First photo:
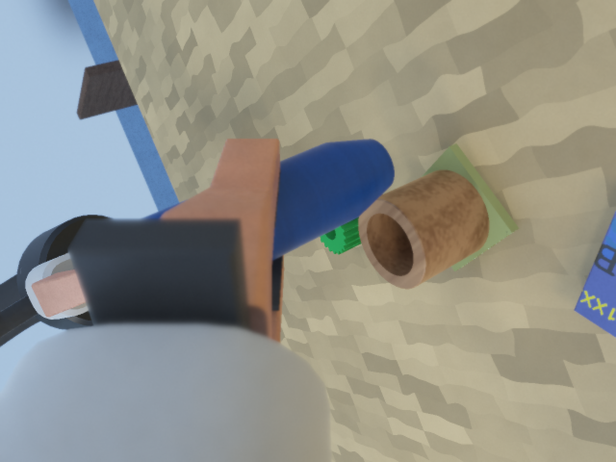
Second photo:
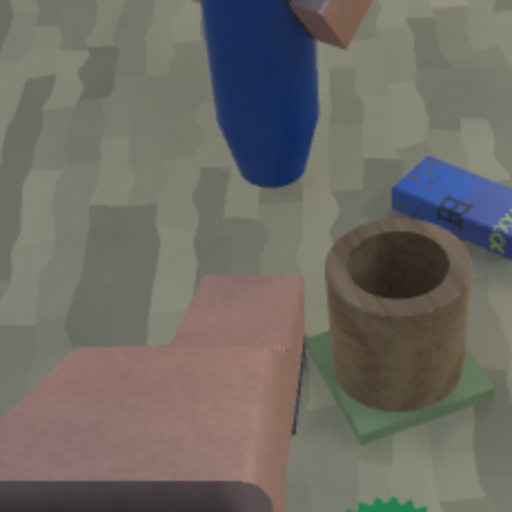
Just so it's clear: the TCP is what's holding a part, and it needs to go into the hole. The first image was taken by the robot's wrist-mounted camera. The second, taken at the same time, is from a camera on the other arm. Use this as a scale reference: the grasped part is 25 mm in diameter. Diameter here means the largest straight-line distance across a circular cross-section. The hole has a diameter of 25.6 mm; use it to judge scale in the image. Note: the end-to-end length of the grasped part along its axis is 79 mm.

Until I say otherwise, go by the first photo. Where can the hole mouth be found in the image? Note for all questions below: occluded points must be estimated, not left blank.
[389, 245]
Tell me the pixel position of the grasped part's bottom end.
[376, 164]
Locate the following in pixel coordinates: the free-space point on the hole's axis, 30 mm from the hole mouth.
[325, 277]
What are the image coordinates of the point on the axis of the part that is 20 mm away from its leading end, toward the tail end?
[326, 187]
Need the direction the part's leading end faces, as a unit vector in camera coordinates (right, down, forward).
[0.81, -0.39, 0.44]
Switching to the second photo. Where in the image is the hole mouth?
[398, 264]
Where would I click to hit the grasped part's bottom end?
[272, 166]
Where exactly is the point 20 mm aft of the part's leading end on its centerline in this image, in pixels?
[266, 93]
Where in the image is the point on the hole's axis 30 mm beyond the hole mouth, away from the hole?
[398, 157]
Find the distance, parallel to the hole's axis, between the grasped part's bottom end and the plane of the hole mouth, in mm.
11.5 mm
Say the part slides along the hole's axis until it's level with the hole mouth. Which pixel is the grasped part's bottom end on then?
[277, 204]
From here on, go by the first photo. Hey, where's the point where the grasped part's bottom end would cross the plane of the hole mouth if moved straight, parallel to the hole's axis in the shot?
[402, 153]
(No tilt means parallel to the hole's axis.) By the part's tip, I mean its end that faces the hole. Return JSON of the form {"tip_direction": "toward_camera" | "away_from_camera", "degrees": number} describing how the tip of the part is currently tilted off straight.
{"tip_direction": "toward_camera", "degrees": 1.6}
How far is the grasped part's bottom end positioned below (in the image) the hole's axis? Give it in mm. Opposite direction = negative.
-27.2
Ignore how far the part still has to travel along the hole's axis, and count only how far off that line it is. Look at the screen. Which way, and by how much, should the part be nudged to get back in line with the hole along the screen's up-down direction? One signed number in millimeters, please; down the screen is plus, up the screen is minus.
+27.2 mm
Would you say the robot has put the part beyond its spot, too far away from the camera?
No
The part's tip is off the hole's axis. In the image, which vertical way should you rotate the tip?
Down
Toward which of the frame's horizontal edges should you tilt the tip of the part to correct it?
Toward the bottom edge
